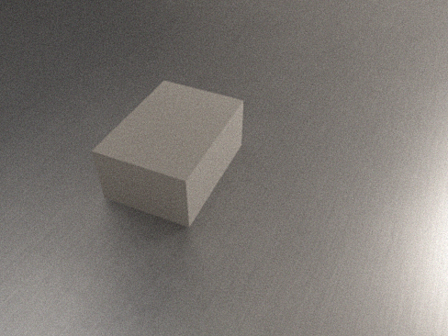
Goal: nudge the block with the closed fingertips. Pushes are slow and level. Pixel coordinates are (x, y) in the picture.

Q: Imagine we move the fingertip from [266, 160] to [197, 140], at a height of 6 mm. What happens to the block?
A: It slides, and turns counterclockwise by about 25° (seen from above).
